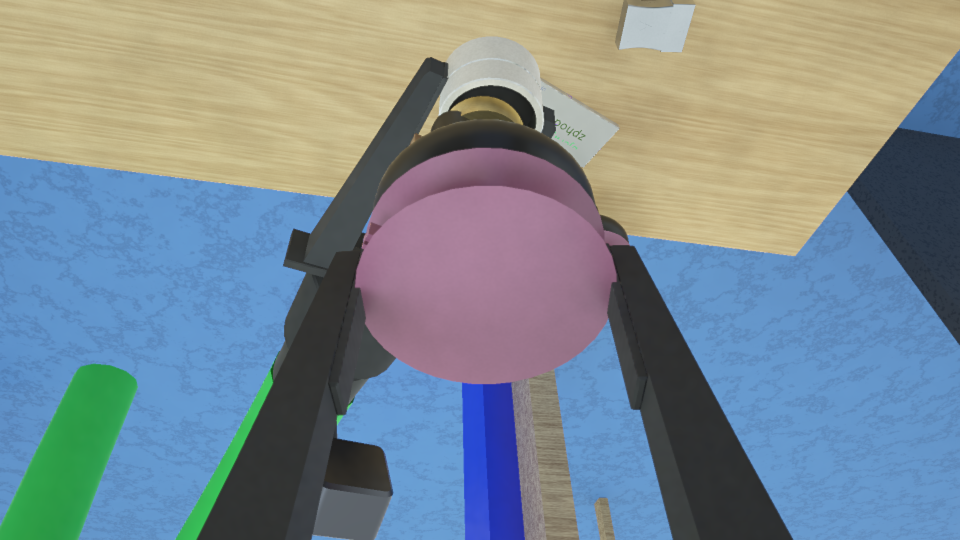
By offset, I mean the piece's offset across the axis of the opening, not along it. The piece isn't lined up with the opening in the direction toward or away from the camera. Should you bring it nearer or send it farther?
Nearer
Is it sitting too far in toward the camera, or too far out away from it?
Too far out away from it
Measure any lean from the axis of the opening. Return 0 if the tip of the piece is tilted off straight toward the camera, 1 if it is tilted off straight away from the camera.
1
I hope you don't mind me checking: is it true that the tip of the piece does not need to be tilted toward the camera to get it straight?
No
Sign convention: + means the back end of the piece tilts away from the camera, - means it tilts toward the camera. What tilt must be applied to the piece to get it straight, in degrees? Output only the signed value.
+14.1
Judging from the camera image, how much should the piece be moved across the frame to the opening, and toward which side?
2.8 mm toward the right
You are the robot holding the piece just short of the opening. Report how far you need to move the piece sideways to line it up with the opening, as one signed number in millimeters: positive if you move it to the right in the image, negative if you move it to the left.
+2.8 mm
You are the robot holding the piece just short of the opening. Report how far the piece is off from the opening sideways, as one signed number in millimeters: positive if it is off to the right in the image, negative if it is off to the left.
-2.8 mm
